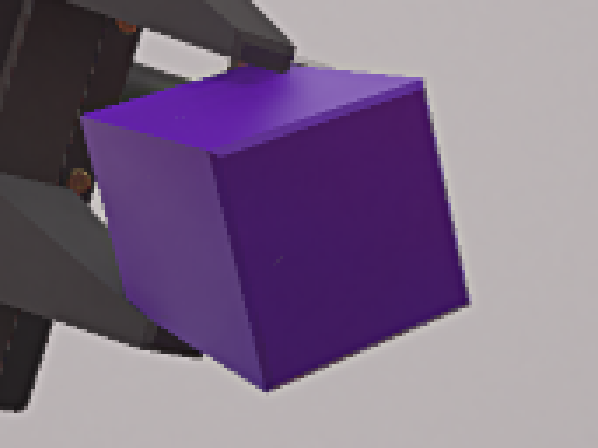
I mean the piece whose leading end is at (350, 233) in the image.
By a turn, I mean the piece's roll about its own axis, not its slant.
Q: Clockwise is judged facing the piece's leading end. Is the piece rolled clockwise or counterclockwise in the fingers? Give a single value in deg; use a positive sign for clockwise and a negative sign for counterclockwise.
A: -30
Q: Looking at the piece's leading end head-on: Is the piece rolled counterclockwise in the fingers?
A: yes
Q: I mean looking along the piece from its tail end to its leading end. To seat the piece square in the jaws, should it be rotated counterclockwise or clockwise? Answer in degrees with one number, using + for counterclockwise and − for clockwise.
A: 30
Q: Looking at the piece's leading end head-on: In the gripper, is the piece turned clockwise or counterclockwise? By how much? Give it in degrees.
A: 30° counterclockwise
